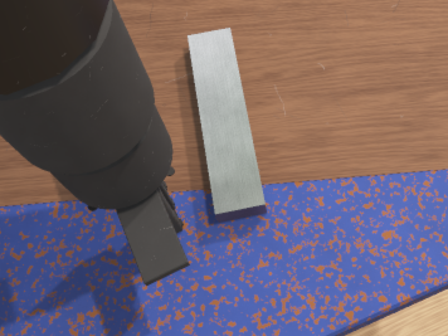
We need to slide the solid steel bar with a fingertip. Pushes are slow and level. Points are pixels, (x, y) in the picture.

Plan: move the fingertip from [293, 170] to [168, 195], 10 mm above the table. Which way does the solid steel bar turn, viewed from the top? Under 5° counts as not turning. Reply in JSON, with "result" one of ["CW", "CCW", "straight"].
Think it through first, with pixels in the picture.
In the picture, it goes mostly left.
The center of mass is at [224, 118].
The push's line passes below the center of mass.
Pushing left, below the center of mass, turns it clockwise.
Answer: {"result": "CW"}
